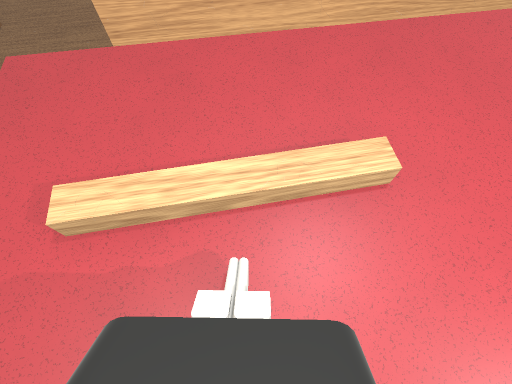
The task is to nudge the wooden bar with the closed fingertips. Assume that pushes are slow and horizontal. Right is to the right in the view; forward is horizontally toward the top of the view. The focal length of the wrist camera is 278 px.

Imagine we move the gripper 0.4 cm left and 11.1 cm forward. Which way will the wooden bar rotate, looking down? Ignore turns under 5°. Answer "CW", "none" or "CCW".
CCW
